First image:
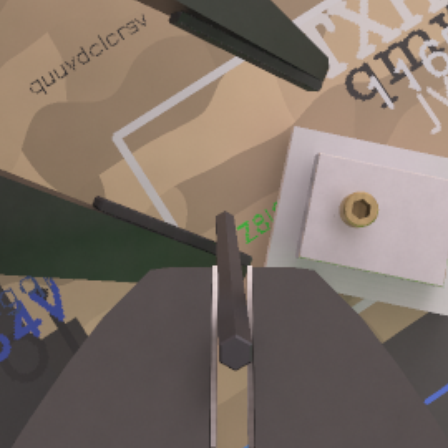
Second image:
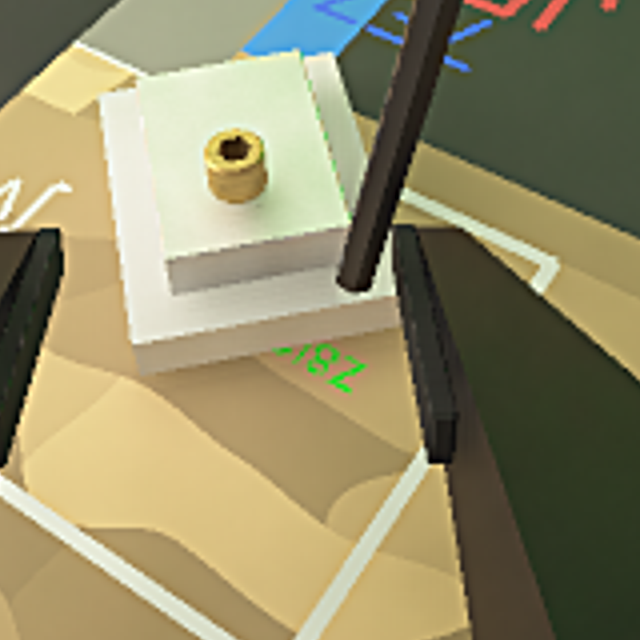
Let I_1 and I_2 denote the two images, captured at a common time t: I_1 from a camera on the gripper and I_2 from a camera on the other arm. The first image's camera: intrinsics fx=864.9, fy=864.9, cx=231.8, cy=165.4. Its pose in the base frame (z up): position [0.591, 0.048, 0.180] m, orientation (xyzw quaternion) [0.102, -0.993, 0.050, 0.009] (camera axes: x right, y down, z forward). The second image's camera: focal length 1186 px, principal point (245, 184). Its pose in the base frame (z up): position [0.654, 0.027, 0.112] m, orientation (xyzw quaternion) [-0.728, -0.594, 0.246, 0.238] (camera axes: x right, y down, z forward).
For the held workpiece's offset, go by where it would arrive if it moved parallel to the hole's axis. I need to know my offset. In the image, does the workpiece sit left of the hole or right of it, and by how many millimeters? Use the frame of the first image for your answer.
Left of it, 27.3 mm
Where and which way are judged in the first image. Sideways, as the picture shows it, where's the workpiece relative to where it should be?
Too far left
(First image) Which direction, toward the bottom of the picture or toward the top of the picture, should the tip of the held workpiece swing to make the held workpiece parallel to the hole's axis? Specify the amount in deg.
down, 12 degrees
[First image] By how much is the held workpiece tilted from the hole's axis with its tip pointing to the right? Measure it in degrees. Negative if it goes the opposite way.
0
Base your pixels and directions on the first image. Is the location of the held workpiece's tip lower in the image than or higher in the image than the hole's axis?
lower
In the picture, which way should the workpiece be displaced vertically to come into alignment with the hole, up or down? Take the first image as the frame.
Up
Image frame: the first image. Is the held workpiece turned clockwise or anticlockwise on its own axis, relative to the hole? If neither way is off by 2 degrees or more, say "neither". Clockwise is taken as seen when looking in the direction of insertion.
anticlockwise
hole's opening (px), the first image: (361, 209)
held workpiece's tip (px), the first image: (224, 220)
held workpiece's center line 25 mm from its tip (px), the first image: (227, 248)
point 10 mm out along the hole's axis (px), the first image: (370, 206)
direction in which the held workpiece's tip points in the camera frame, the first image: [-0.02, -0.12, 0.99]
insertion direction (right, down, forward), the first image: [-0.03, 0.10, 0.99]
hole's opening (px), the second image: (234, 149)
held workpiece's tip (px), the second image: (353, 281)
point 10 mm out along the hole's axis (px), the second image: (226, 88)
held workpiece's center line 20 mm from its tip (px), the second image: (398, 133)
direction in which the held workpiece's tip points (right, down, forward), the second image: [-0.12, 0.69, 0.71]
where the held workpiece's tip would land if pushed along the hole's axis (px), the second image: (354, 321)
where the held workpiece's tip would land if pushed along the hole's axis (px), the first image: (224, 222)
